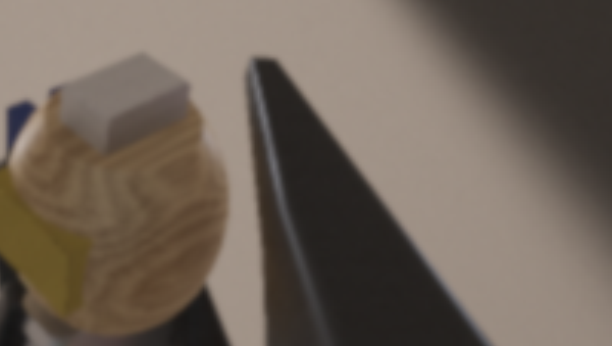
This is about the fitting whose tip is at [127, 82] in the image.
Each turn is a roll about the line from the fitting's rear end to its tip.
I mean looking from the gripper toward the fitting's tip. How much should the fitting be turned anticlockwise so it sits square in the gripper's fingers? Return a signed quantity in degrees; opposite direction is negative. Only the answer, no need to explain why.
29
